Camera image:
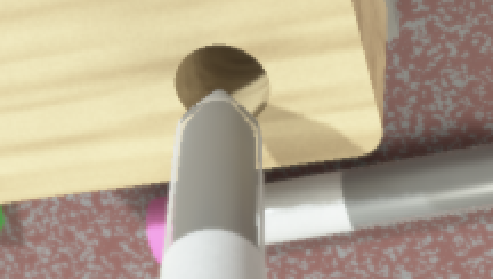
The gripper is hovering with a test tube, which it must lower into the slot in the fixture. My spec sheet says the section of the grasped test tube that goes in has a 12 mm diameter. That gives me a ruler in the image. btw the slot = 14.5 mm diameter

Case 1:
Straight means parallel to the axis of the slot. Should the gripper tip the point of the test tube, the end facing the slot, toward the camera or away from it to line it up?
Toward the camera

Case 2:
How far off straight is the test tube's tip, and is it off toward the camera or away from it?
4°, away from the camera

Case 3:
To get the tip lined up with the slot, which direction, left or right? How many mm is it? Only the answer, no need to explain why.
left, 0.1 mm

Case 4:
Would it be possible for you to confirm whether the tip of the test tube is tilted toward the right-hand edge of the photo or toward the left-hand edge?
It is tilted toward the left-hand edge.

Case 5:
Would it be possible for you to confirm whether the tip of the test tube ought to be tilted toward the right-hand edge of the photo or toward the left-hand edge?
It ought to be tilted toward the right-hand edge.

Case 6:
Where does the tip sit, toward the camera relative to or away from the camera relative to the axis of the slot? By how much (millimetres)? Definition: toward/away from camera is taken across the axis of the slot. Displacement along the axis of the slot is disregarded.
toward, 0.6 mm
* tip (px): (219,99)
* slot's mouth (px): (222,86)
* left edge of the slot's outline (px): (175,74)
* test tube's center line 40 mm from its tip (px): (213,273)
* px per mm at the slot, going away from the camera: 5.6
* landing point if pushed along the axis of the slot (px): (223,84)
